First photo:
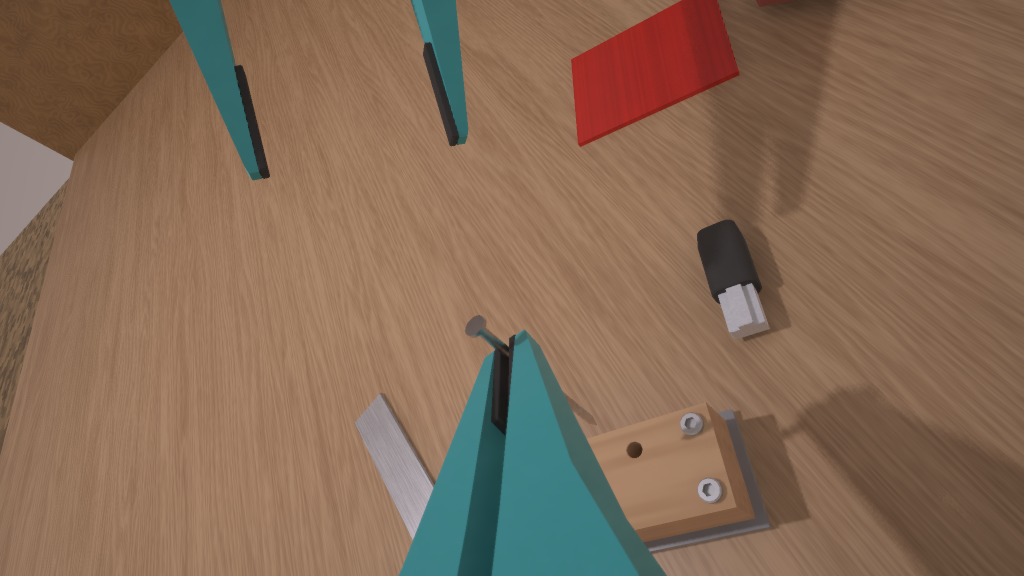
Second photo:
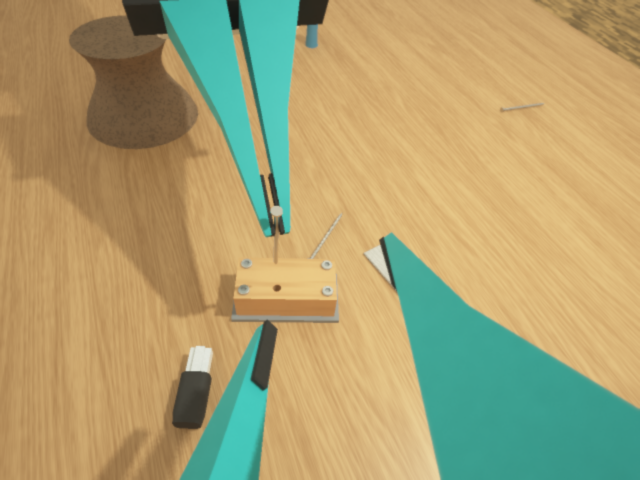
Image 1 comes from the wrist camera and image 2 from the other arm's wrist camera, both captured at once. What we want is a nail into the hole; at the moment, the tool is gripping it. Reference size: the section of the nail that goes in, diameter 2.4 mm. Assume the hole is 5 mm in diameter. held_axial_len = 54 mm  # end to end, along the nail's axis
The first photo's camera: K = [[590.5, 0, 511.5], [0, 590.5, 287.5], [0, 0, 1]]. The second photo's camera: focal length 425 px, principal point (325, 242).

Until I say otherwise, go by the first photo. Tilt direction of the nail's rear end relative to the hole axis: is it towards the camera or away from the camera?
away
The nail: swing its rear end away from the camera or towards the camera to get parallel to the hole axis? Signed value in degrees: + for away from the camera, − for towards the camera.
-8.2
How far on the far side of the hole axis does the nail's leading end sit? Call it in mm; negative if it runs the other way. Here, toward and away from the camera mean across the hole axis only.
+0.7
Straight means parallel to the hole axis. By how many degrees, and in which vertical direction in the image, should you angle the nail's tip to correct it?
5.7° up
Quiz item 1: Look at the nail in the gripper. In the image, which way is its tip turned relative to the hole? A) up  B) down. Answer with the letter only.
B
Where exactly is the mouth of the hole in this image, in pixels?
(634, 449)
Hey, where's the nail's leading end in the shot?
(596, 424)
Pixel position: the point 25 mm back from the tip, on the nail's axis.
(546, 383)
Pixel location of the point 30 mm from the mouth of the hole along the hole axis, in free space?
(589, 423)
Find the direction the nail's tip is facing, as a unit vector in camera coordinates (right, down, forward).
[0.59, 0.55, 0.59]
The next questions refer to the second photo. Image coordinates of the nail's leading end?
(275, 264)
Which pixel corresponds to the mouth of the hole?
(276, 288)
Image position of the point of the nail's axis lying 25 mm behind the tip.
(276, 242)
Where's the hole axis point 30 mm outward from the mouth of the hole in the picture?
(275, 257)
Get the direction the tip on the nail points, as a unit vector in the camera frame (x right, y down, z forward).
[-0.11, 0.49, 0.87]
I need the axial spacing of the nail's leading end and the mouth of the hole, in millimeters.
25.4
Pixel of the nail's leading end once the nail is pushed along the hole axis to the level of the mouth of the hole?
(276, 289)
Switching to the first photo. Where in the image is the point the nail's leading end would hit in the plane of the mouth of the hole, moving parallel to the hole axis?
(633, 446)
